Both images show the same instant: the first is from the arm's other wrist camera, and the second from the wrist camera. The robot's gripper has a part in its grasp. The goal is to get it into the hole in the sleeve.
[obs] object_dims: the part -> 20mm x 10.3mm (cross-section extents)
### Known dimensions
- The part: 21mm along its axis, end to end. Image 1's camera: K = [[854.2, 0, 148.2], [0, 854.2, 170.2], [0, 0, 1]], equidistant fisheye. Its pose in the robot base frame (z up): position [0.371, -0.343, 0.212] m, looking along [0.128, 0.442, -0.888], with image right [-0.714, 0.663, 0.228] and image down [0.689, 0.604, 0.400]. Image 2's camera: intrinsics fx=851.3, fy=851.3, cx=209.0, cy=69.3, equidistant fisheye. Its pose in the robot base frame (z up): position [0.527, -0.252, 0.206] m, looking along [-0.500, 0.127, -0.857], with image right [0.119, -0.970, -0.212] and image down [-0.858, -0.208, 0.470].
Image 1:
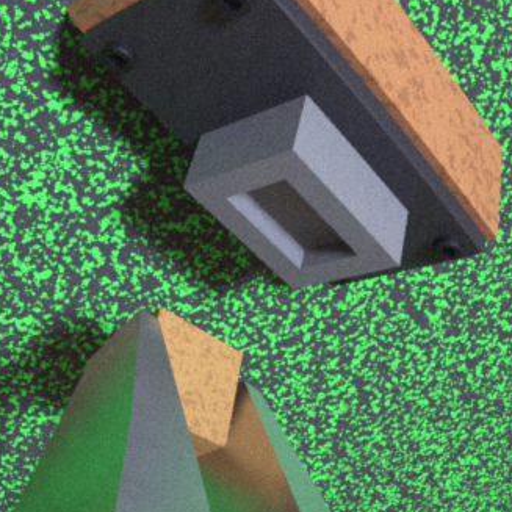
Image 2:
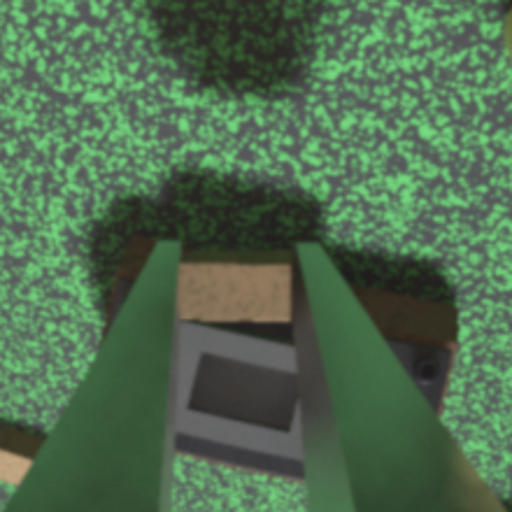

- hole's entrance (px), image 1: (293, 227)
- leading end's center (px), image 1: (187, 338)
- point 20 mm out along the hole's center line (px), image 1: (268, 321)
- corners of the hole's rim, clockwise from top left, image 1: (225, 198), (285, 179), (358, 255), (299, 269)
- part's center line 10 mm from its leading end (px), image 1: (177, 382)
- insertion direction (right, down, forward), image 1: [0.30, -0.75, 0.58]
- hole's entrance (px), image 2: (245, 392)
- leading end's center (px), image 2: (242, 275)
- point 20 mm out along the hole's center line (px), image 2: (240, 409)
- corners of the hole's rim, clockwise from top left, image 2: (200, 351), (304, 375), (289, 433), (186, 409)
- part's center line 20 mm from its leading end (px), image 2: (234, 291)
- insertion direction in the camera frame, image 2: [0.08, 0.21, 0.97]
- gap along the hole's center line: 16.1 mm
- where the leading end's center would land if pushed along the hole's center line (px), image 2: (245, 273)
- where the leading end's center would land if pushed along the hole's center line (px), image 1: (208, 271)
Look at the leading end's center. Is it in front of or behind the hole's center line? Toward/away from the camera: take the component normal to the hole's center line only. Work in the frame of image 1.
behind
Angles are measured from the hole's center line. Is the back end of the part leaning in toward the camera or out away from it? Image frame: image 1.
toward
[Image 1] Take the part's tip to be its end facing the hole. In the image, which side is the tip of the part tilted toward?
Left
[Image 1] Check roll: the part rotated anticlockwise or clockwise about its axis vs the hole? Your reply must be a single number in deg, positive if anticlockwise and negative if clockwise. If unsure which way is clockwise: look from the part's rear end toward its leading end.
12
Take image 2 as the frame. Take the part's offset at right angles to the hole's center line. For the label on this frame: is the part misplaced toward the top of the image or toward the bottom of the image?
Top
